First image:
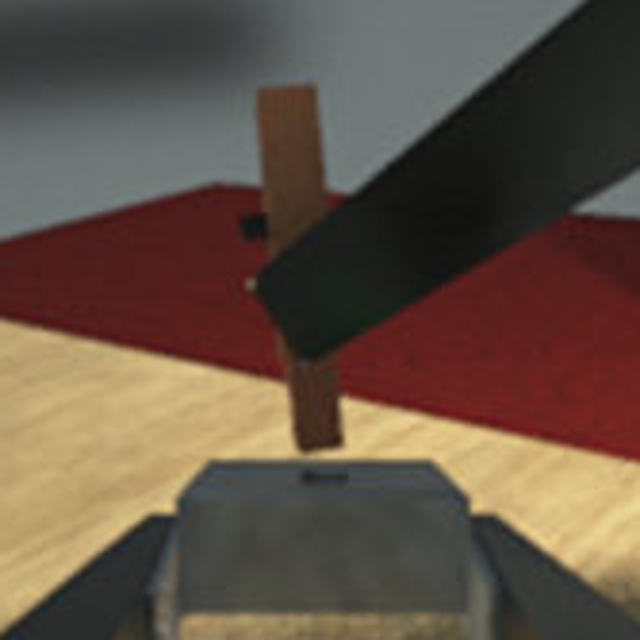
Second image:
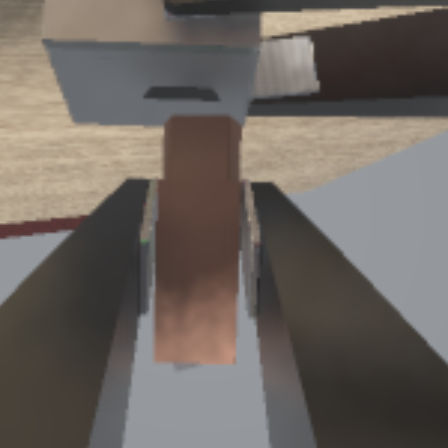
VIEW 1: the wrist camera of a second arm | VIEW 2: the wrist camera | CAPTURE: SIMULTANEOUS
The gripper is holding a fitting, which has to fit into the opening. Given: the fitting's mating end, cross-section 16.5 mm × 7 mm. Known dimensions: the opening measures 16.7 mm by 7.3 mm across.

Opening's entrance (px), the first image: (324, 477)
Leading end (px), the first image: (318, 447)
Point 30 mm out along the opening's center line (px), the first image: (324, 280)
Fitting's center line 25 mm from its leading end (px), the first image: (302, 279)
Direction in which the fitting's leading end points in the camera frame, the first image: [0.10, 0.97, 0.20]
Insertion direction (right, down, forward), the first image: [0.00, 0.98, 0.20]
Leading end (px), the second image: (201, 118)
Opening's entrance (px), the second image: (181, 93)
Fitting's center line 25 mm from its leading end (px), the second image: (198, 237)
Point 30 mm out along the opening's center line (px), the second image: (176, 233)
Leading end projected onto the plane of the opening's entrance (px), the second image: (202, 95)
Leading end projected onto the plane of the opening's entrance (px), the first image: (318, 481)
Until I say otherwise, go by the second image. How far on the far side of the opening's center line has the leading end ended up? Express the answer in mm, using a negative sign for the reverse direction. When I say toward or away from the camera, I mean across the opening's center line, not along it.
0.9
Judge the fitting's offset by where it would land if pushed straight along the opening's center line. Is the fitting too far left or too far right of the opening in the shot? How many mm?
Right, 4.4 mm
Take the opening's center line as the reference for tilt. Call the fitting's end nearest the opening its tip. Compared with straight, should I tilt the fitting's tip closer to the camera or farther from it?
Farther from the camera.
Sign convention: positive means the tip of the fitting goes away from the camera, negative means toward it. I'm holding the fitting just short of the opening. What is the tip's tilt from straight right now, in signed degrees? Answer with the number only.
-6
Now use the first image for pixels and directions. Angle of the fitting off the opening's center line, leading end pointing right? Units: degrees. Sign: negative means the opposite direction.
6
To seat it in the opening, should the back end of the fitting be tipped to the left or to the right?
right
